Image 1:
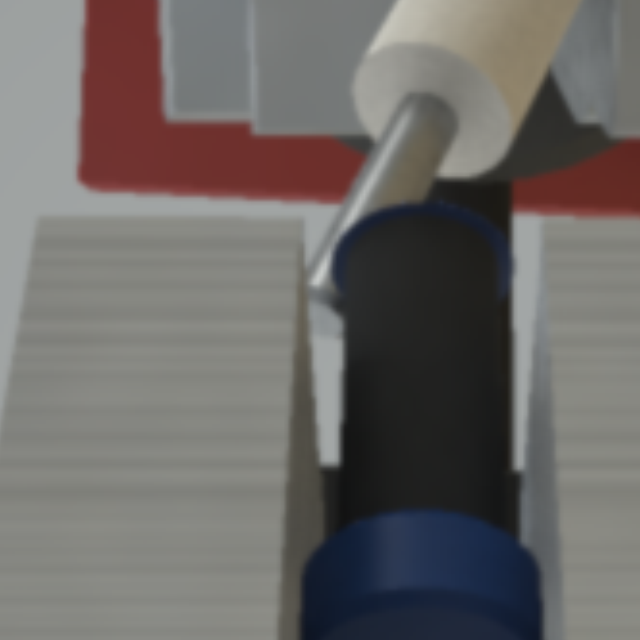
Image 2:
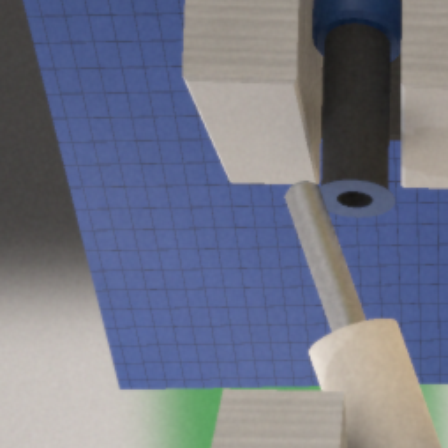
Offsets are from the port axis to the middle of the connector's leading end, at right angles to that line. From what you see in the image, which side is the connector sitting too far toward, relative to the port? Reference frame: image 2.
The left
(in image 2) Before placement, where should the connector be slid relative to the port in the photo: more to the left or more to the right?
It should be slid more to the right.
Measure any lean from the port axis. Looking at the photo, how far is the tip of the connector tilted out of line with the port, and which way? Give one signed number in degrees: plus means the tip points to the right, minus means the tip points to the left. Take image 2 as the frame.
-20°
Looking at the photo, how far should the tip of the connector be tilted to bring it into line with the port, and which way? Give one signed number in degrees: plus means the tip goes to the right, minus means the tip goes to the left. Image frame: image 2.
20°
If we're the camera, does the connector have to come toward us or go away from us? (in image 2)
away from us
